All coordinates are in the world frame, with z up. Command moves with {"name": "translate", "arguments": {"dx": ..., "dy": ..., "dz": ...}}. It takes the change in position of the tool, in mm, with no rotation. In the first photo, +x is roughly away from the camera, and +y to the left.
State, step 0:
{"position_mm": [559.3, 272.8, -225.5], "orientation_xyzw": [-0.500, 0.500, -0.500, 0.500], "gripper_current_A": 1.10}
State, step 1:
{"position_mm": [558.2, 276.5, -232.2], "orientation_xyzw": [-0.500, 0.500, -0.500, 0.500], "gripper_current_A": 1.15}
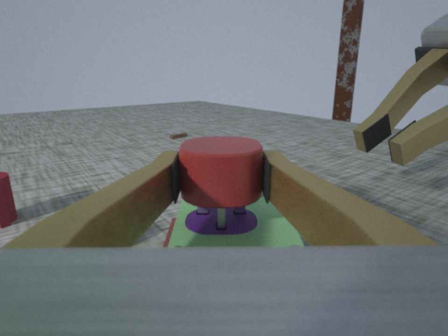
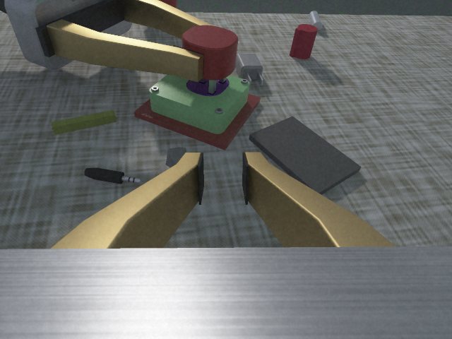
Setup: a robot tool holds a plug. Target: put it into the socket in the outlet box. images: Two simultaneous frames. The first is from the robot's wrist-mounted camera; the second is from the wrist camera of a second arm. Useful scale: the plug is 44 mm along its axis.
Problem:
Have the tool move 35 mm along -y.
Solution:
{"name": "translate", "arguments": {"dx": 0.0, "dy": -35.0, "dz": 0.0}}
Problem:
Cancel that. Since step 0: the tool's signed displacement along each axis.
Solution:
[-1.1, 3.7, -6.7]
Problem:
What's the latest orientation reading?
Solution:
[-0.500, 0.500, -0.500, 0.500]
